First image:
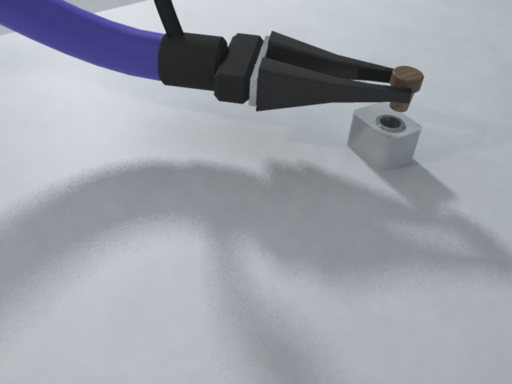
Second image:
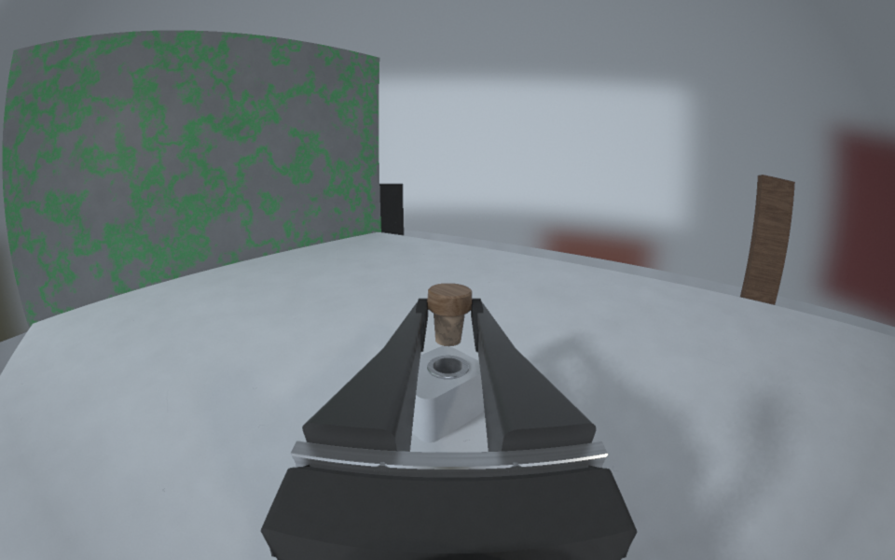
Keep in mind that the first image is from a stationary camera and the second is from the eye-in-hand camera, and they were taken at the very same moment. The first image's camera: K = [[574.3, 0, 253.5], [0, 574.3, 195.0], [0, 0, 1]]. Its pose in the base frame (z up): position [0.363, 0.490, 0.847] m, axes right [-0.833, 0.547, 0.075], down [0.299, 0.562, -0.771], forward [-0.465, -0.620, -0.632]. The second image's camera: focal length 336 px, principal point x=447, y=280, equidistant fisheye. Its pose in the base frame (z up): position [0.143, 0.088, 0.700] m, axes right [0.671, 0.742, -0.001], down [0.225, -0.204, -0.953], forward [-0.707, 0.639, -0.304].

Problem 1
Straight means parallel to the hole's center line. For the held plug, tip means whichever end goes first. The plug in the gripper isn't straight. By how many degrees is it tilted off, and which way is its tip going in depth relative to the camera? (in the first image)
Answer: 1.8°, tip away from the camera
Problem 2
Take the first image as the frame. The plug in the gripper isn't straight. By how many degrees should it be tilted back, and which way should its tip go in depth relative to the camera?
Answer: 1.8°, tip toward the camera
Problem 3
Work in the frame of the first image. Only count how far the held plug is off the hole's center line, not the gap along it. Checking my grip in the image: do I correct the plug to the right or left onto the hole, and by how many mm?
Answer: Left, 3.4 mm
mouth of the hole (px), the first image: x=390, y=122
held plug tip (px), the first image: x=398, y=107
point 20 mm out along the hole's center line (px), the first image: x=395, y=102
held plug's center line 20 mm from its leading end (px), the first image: x=404, y=86
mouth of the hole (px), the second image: x=447, y=365
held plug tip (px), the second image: x=448, y=340
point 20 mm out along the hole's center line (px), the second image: x=447, y=337
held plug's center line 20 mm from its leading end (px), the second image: x=449, y=310
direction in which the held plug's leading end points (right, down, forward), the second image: [-0.03, 0.96, 0.29]
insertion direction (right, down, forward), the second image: [0.00, 0.95, 0.30]
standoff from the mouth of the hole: 15.9 mm
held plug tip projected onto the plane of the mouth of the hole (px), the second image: x=448, y=362
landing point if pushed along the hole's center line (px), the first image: x=394, y=122
